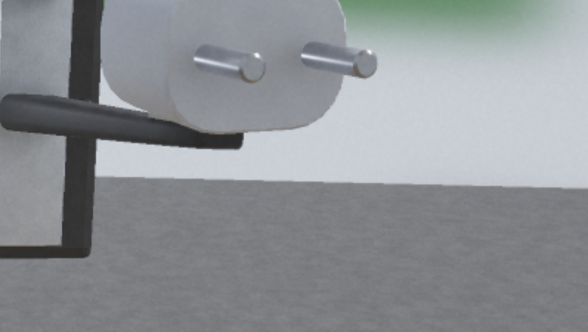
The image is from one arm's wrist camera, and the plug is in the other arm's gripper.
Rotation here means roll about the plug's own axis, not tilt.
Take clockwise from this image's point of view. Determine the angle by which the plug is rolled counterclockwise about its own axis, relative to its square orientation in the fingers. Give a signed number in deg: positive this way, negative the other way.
5.1

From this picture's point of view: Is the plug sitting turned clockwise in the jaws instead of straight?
no

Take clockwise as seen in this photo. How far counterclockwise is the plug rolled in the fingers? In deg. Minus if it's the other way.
5.1

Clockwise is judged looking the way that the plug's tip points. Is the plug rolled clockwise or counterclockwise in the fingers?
clockwise
